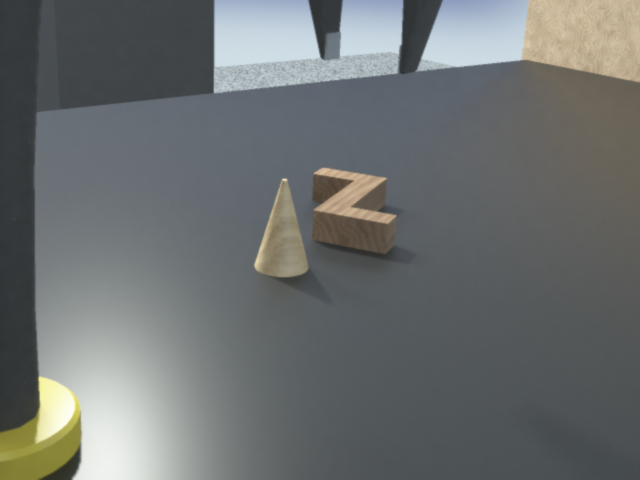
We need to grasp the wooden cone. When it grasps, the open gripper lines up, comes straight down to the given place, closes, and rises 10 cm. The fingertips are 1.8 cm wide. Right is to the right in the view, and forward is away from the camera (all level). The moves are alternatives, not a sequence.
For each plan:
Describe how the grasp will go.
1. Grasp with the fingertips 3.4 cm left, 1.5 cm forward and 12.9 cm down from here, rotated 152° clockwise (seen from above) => A finger hits the wooden cone on the way in.
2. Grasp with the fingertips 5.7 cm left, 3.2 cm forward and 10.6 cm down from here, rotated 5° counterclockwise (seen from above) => It's held firmly, and lifts cleanly.
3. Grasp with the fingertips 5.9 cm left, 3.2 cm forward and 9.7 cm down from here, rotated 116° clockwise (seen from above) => The fingers miss it, and close on air.
